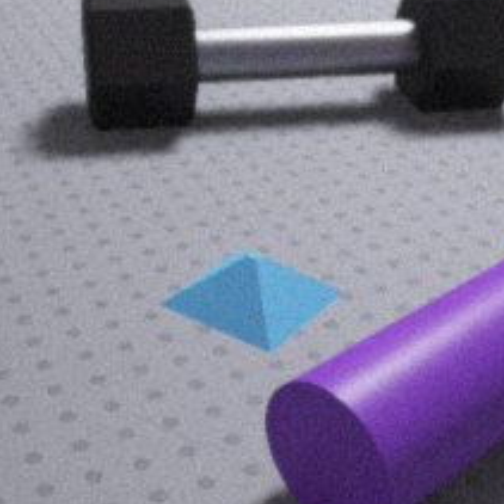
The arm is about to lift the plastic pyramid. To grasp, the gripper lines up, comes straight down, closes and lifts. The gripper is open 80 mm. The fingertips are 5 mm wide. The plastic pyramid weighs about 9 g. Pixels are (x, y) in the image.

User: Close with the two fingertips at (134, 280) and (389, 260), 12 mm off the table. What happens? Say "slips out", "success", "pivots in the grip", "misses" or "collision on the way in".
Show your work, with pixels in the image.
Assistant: Way in: clear.
The fingers overlap it by 4 mm from their tips.
They meet a corner or a slope.
That's too steep for friction to hold.
Answer: slips out
